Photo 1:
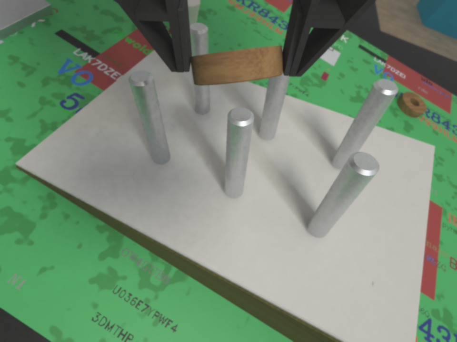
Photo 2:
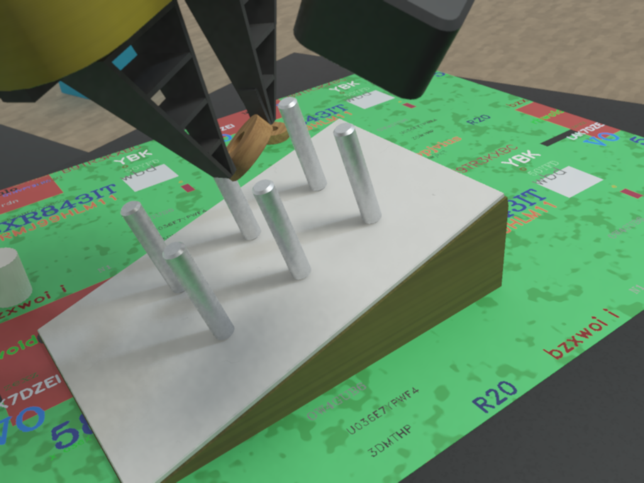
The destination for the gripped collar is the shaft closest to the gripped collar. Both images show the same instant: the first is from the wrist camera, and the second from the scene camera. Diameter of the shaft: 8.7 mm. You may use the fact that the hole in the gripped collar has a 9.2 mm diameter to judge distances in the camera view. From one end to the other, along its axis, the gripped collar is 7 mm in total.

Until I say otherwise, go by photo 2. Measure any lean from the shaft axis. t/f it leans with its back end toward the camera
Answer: false

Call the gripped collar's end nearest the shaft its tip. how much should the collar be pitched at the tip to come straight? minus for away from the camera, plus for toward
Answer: -18°

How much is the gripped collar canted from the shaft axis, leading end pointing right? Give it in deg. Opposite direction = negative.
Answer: +29

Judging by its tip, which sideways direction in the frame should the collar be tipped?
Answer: Left

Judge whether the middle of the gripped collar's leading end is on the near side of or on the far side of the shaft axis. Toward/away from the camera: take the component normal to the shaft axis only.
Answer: near side
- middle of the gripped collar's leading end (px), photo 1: [238, 79]
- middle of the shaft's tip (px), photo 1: [241, 114]
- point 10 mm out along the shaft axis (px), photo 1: [243, 89]
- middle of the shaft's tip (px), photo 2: [262, 185]
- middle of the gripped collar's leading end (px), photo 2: [252, 154]
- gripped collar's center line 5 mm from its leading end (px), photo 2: [240, 145]
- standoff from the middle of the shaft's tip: 16 mm
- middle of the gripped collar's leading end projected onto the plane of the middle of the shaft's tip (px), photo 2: [268, 189]
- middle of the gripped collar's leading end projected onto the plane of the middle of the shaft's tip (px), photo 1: [234, 122]
